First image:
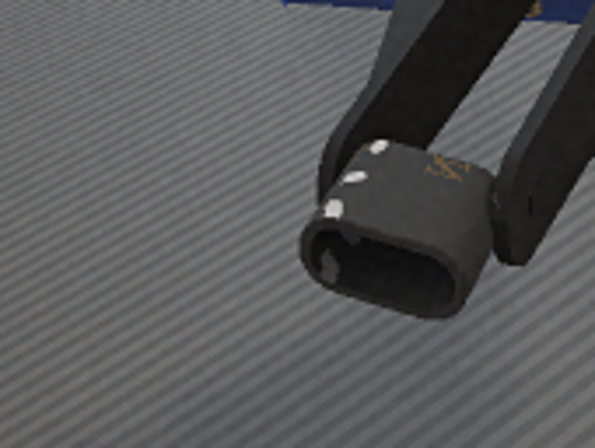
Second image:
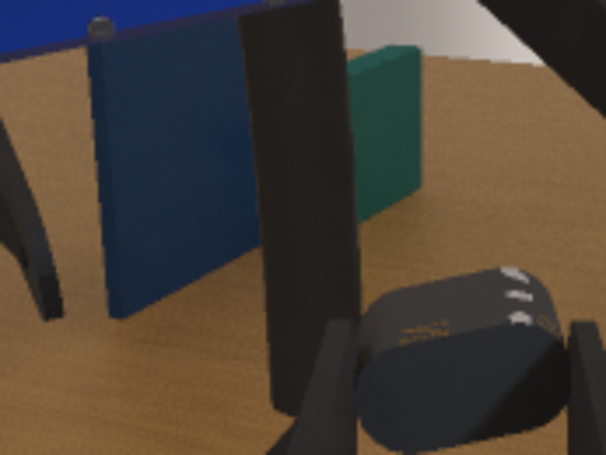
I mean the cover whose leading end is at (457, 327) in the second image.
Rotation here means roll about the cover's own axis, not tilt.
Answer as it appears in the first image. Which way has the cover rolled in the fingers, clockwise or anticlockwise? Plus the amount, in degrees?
12 deg clockwise
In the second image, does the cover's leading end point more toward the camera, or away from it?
away
